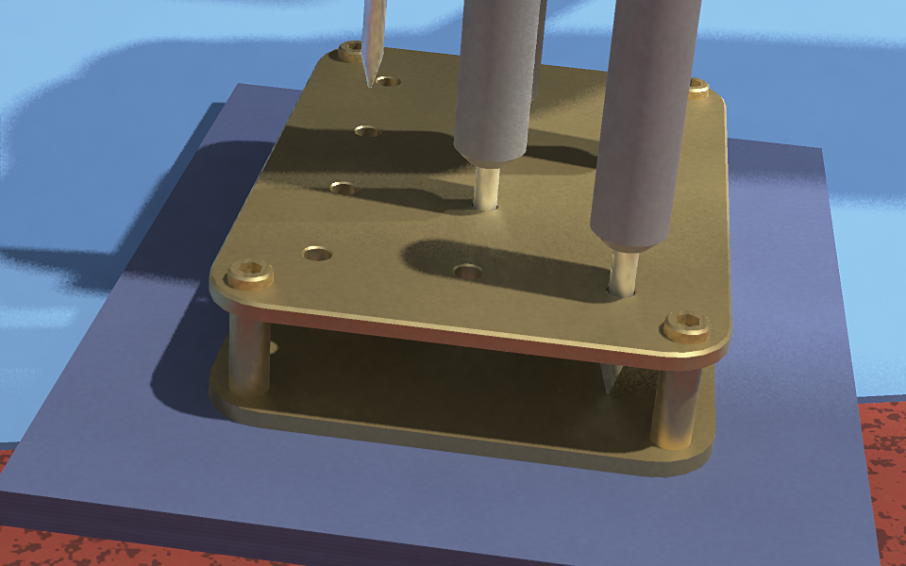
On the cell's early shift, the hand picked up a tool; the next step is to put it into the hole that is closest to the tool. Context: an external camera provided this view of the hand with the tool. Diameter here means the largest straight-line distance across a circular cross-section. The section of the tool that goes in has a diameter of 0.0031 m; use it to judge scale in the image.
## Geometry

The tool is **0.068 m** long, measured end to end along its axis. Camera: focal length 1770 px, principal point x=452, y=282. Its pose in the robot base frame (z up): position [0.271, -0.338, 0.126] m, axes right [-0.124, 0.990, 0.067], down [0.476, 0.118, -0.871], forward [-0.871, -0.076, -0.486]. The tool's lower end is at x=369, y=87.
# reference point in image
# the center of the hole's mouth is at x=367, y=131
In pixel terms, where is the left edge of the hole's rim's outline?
x=355, y=130

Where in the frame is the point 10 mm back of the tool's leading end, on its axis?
x=374, y=18

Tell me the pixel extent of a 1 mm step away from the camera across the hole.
2.9

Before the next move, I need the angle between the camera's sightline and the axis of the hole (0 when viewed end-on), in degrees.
66

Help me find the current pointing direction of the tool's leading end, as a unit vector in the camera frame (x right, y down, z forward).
[-0.08, 0.92, 0.39]

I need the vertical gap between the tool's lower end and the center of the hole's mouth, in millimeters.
7

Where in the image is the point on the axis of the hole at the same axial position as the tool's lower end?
x=369, y=87

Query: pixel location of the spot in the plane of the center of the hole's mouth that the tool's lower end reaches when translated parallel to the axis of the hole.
x=367, y=131

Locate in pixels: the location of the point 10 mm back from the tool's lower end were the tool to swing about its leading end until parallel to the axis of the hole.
x=373, y=20

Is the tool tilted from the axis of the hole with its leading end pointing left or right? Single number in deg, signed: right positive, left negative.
-1

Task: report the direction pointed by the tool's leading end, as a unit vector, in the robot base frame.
[0.11, 0.00, -0.99]

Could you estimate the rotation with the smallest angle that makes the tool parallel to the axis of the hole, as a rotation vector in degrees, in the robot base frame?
[0, 6, 0]
